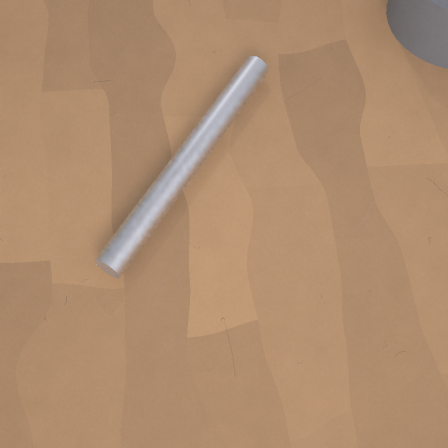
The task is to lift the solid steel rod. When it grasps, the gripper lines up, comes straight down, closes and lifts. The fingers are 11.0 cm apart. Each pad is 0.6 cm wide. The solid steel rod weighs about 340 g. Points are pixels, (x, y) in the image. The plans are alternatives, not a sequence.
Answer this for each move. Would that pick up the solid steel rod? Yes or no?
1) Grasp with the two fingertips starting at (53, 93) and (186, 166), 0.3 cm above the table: No
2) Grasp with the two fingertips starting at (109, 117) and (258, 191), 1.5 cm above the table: No
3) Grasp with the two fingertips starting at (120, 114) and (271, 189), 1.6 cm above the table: No
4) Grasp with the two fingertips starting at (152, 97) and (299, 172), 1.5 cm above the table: No
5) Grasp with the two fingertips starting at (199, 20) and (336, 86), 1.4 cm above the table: No
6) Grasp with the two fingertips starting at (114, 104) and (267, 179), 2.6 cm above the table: No
